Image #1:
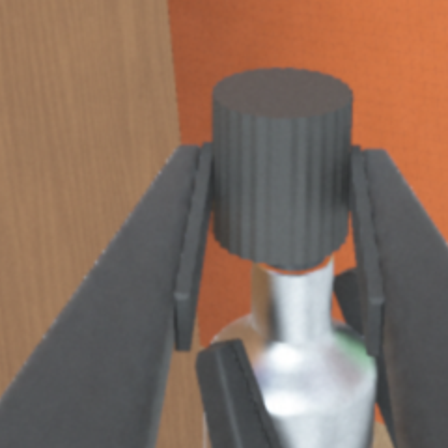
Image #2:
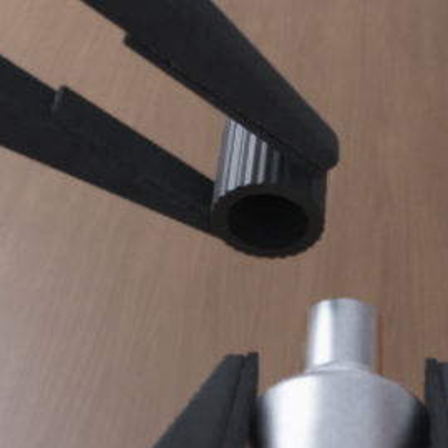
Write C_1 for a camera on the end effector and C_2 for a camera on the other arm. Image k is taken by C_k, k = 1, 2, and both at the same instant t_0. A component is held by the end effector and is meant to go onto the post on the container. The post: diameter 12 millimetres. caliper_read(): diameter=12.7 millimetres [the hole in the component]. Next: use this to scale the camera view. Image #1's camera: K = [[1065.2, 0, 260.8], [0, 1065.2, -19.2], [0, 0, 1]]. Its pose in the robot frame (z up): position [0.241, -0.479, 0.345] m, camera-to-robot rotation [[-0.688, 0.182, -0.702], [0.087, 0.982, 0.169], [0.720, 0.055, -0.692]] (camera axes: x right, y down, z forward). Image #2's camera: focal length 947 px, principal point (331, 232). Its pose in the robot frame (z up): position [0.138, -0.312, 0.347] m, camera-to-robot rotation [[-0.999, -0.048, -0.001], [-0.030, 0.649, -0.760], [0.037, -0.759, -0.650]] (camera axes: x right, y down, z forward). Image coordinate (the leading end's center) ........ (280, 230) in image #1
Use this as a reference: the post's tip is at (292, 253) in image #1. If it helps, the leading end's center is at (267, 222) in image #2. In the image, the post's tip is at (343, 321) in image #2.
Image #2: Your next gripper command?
Shift the component 12.6 mm to the right and 8.2 mm away from the viewer. Then slide it straight on.
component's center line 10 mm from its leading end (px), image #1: (281, 159)
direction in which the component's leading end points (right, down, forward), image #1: [-0.01, 0.96, 0.27]
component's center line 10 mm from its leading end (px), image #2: (272, 176)
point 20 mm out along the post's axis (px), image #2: (346, 224)
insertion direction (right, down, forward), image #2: [-0.03, 0.75, -0.66]
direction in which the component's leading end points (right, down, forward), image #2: [-0.03, 0.75, -0.66]
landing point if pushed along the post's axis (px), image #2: (261, 282)
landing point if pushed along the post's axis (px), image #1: (278, 310)
